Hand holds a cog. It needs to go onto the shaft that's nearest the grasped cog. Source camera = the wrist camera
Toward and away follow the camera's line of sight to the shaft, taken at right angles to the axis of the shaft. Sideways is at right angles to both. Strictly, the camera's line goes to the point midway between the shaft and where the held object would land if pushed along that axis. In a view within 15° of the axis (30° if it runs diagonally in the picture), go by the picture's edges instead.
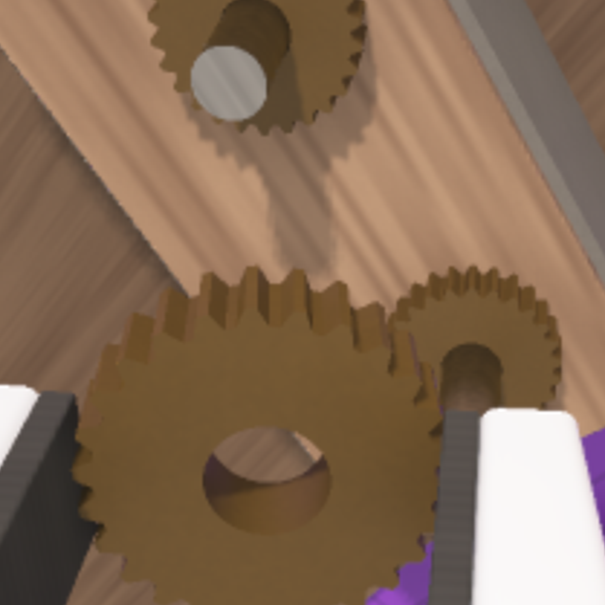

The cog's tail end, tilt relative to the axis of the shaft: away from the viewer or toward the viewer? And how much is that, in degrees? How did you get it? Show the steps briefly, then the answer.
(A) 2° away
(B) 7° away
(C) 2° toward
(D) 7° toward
Leading end at (268, 431)
10 mm back along its center line: (267, 504)
If it were straight, that would be at (245, 514)
The difference has a component of 15.6 px toward the viewer
At about 11.81 px/mm, that's 15.6 / 11.81 = 1.3 mm
Its tail end leans asin(1.3 / 10) = 7° that way, so its leading end points away from the viewer
Answer: D
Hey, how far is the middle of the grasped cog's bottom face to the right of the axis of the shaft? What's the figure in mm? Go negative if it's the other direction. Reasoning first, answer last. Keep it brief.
Leading end at (268, 431), shaft at (229, 83)
Gap along the axis ≈ 64.3 mm
Pushed straight on, it lands at (356, 112)
Its miss has a component of 129.0 px to the right
Scale that way ≈ 9.35 px/mm
Offset = 129.0 / 9.35 = 13.8 mm
Answer: 13.8
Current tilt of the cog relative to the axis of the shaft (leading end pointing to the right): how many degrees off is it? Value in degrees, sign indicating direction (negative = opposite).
-6
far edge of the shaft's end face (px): (217, 117)
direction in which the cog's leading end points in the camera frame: [-0.14, -0.54, 0.83]
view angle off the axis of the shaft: 22°
